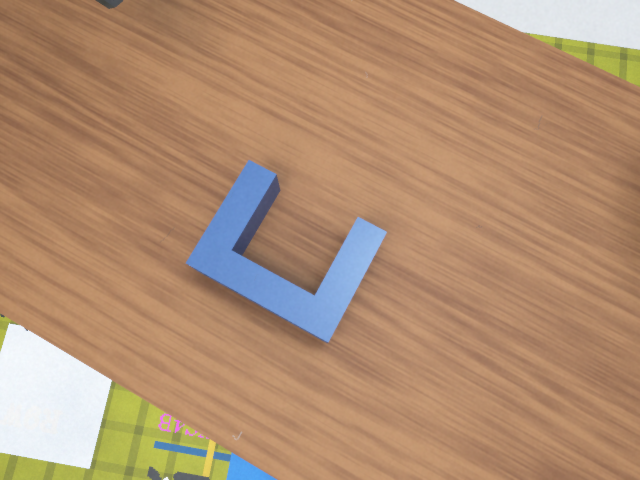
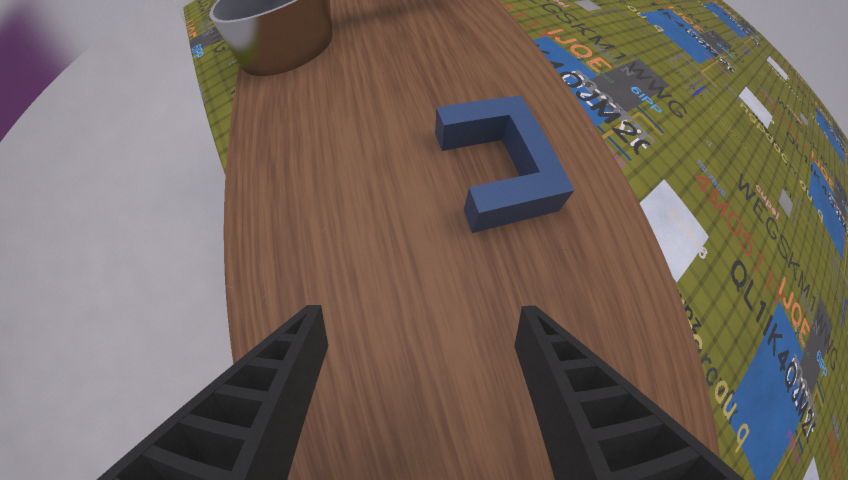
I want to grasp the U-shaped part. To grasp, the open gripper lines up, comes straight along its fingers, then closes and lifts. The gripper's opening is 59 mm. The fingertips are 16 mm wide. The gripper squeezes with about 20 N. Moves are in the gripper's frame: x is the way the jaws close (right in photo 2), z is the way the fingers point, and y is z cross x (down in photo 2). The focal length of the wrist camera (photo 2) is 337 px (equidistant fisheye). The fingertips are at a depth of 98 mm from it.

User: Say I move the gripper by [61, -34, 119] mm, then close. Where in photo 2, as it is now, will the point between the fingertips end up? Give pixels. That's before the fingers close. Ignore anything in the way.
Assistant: [521, 157]

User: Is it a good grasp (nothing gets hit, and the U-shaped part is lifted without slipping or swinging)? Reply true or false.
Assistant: true

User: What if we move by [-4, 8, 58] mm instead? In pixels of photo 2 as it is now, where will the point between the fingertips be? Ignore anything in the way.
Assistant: [413, 266]

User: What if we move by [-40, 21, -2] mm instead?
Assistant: [305, 375]
